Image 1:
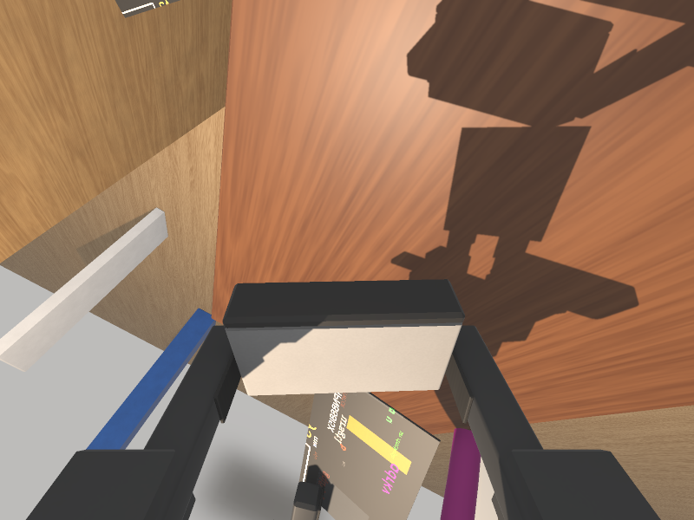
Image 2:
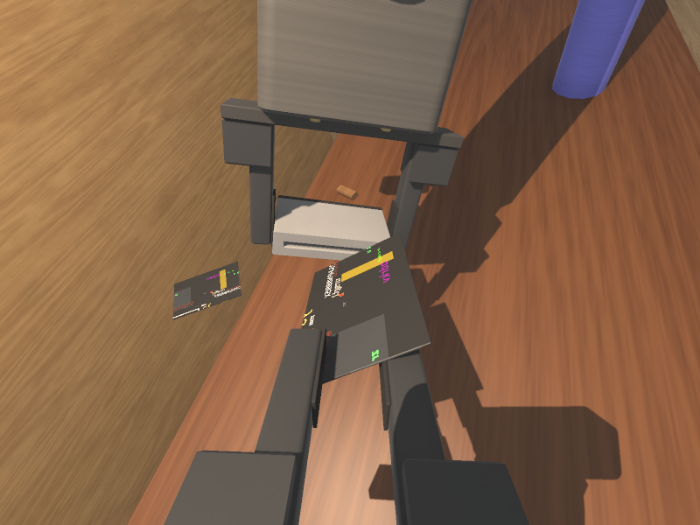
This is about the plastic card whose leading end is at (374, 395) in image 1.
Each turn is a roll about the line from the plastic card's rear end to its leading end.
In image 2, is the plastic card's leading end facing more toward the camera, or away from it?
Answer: away

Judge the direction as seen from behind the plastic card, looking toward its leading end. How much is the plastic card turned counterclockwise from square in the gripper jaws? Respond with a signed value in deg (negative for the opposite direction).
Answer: 29
